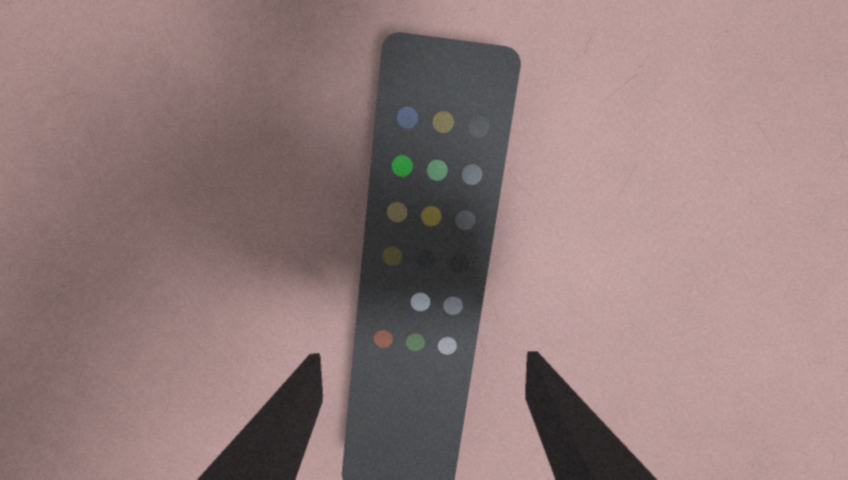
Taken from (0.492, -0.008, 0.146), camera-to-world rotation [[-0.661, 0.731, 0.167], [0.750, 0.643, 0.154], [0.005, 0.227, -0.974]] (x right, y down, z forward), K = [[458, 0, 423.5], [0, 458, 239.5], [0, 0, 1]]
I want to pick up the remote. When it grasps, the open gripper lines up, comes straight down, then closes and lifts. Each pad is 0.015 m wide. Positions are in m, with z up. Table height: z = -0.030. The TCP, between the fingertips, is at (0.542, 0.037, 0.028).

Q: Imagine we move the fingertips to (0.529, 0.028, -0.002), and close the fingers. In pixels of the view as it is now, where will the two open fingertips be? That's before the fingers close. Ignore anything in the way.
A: (342, 289) and (513, 287)

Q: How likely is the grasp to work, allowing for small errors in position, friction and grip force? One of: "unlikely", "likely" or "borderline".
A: unlikely

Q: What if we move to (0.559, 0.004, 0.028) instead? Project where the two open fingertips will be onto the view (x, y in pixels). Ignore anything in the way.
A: (192, 347) and (399, 345)

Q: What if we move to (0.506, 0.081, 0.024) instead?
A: (517, 376) and (713, 374)

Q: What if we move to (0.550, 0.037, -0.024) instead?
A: (336, 323) and (483, 321)

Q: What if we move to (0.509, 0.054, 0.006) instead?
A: (439, 304) and (617, 302)
